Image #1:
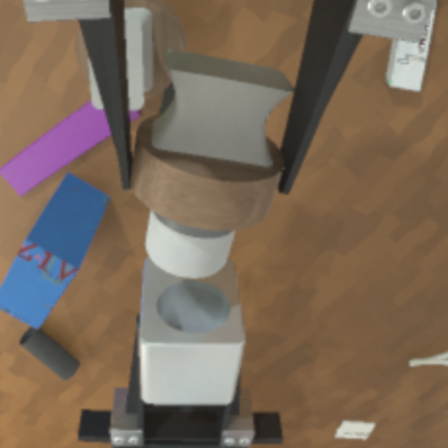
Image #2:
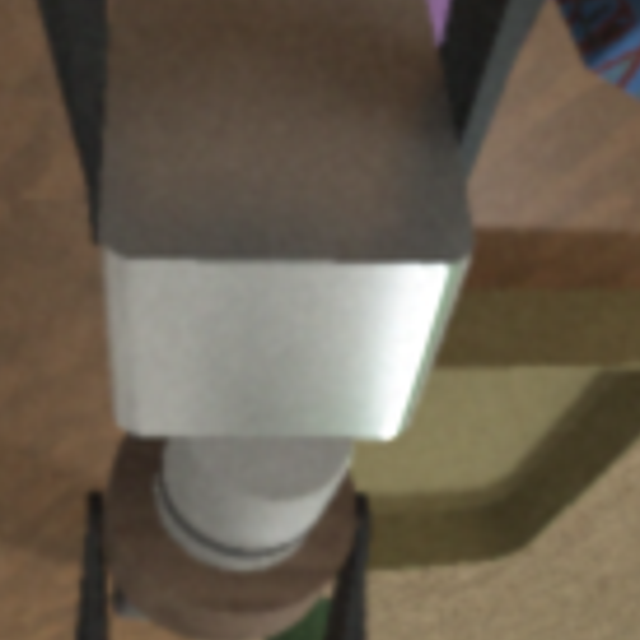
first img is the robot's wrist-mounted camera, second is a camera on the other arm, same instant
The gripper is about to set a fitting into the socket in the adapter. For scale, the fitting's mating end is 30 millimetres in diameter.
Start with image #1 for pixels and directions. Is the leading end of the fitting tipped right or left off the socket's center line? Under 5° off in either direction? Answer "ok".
left

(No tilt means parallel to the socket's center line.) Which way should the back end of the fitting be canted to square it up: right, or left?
It should be canted left.

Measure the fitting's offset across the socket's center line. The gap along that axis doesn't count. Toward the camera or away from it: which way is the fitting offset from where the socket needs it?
Toward

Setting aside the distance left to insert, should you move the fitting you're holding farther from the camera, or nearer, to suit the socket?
Farther

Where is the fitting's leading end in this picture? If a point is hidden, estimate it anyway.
[185, 251]

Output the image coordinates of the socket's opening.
[193, 305]

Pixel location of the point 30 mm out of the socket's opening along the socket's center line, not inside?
[198, 247]

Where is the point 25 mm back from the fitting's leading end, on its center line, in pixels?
[199, 193]

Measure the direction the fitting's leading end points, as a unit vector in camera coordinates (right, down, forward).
[-0.15, 0.74, 0.66]

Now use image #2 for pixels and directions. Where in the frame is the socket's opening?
[252, 309]

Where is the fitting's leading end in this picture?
[268, 423]

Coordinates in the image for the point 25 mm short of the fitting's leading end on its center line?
[238, 489]

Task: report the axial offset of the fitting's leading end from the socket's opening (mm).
29.8

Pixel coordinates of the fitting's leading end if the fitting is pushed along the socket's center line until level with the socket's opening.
[285, 322]

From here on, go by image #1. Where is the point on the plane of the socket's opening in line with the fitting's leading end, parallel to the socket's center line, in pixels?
[182, 309]

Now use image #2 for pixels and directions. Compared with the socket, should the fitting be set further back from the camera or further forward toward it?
Further back

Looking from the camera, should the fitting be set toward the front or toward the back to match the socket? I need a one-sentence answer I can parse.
It should be set toward the back.
